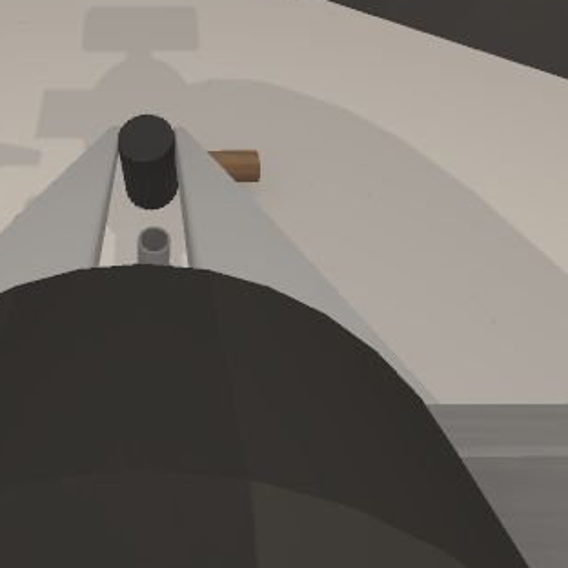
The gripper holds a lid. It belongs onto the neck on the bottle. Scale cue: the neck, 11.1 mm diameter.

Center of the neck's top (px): [154, 239]
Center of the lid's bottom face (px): [152, 185]
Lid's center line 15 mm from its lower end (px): [148, 156]
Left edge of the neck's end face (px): [137, 239]
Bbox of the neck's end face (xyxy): [137, 226, 170, 253]
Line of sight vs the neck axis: 41°
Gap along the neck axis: 26.0 mm
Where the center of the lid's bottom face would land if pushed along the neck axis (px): [149, 245]
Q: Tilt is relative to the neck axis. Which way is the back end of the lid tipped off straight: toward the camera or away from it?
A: The back end is tipped toward the camera.
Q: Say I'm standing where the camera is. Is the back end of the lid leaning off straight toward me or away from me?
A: Toward
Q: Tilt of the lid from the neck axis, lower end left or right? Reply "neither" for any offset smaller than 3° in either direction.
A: Right
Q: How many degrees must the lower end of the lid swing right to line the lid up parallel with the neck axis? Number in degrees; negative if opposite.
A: -6
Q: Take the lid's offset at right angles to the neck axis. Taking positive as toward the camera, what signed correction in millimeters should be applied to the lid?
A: -2.5 mm
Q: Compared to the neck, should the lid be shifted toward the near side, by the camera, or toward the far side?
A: Toward the far side, 2.5 mm.
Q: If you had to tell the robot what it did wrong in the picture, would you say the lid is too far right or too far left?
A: I'd say it's too far left.
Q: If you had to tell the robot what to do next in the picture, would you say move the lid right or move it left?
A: I'd say move it right.
